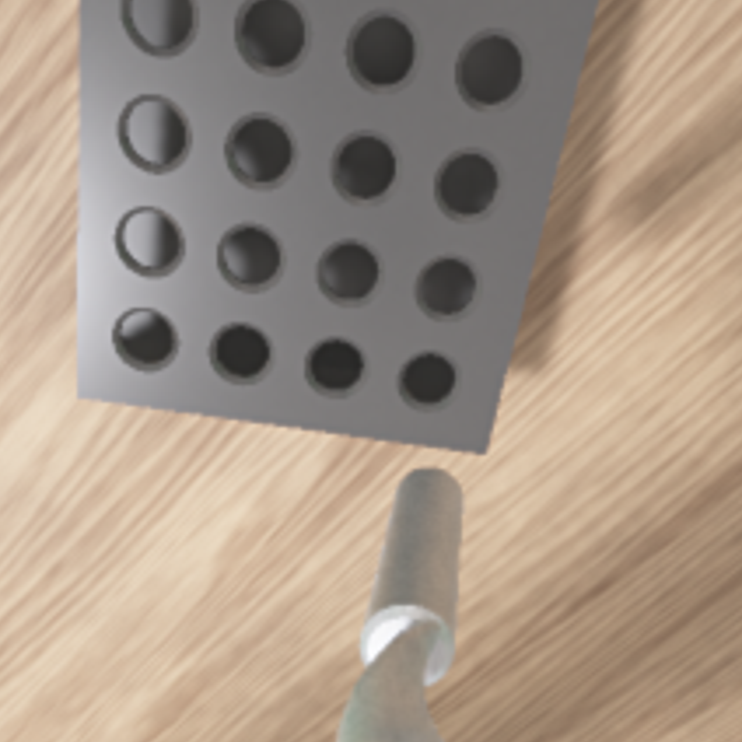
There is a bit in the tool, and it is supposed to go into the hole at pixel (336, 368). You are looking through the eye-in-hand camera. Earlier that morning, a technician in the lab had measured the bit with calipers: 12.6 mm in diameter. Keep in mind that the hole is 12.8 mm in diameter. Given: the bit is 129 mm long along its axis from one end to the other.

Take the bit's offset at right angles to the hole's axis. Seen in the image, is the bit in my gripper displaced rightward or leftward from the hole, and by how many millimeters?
Rightward, 17.9 mm

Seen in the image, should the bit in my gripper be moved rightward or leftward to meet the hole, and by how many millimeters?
Leftward, 17.9 mm

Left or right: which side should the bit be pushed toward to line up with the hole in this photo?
left

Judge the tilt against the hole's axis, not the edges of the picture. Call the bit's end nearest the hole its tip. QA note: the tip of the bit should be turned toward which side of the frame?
Left

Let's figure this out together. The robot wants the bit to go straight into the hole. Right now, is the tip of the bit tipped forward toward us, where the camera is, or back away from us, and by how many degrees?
Back away from us, 8 degrees.

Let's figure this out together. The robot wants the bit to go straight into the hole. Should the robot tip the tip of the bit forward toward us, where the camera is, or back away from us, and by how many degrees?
Forward toward us, 8 degrees.
